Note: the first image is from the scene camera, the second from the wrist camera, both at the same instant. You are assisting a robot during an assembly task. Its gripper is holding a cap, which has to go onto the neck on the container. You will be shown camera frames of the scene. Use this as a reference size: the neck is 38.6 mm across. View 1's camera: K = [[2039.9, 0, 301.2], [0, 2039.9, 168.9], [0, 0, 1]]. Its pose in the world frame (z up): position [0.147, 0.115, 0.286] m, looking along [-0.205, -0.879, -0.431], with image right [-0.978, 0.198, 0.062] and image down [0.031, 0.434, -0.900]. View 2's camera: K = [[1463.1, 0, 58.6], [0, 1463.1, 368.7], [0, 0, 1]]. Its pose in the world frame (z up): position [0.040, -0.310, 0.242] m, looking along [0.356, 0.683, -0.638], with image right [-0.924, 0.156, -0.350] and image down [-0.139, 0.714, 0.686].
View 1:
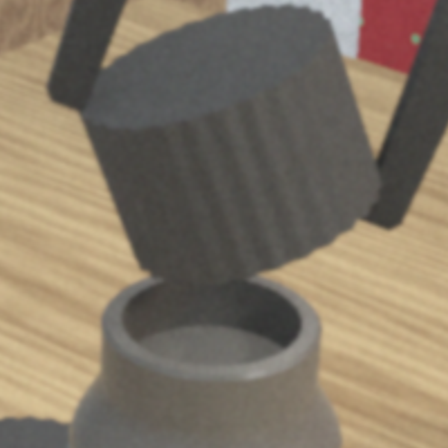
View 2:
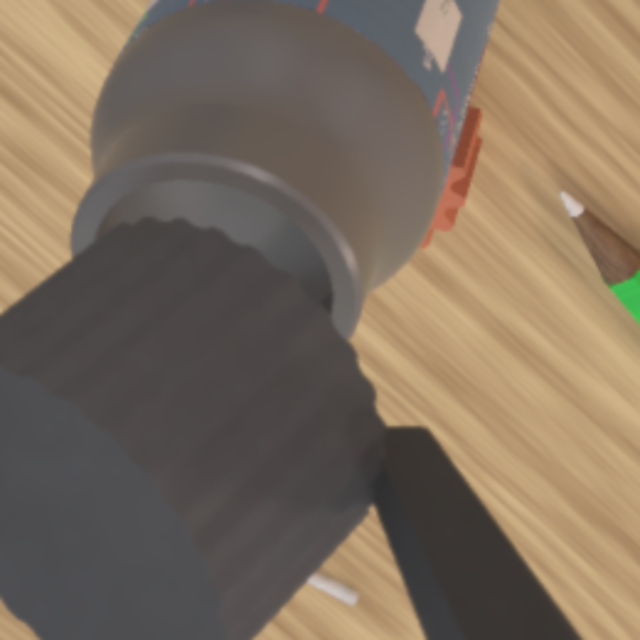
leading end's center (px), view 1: (257, 215)
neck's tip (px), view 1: (212, 319)
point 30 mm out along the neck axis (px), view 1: (219, 163)
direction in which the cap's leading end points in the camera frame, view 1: [0.29, 0.86, 0.41]
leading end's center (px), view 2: (222, 384)
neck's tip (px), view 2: (210, 280)
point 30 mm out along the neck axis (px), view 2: (135, 450)
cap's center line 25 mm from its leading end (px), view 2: (82, 511)
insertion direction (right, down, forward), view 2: [0.35, -0.69, 0.64]
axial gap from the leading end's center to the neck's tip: 19 mm
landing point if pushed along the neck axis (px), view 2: (265, 277)
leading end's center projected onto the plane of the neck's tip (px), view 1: (251, 312)
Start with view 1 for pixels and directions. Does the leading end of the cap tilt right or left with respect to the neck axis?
right
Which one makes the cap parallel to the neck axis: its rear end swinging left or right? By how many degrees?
right, 21°
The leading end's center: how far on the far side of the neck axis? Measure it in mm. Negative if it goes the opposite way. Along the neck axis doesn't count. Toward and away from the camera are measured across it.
+3
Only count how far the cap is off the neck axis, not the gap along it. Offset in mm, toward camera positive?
-3 mm
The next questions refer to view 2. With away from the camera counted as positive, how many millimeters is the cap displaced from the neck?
-4 mm
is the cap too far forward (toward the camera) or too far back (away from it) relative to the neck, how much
too far forward, 4 mm
